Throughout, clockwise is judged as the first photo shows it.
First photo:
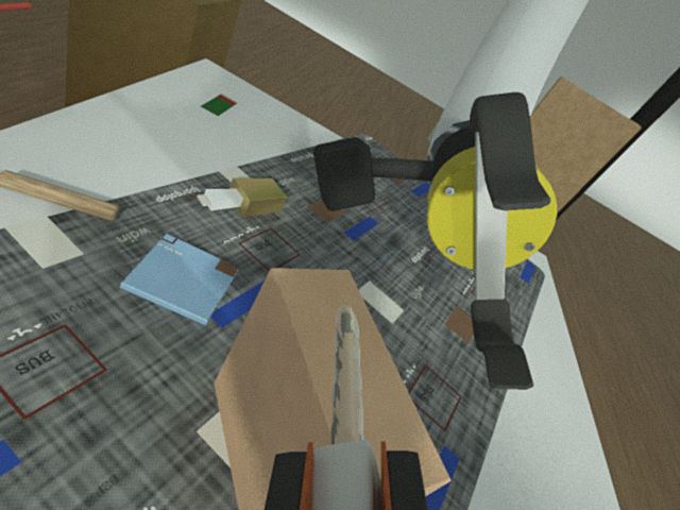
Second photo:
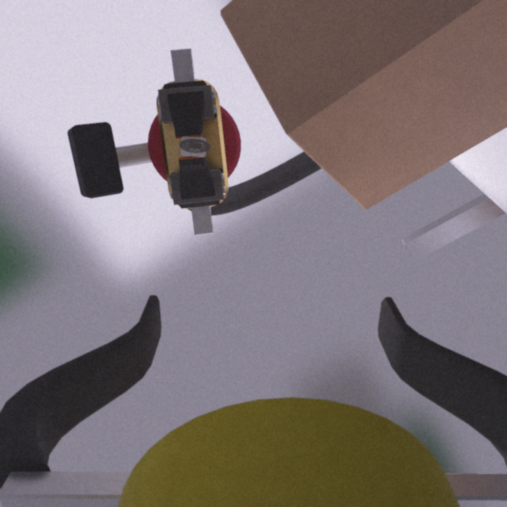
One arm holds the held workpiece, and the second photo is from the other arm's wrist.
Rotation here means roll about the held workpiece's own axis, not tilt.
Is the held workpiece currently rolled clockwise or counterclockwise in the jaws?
counterclockwise
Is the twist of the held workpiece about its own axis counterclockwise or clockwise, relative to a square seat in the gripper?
counterclockwise
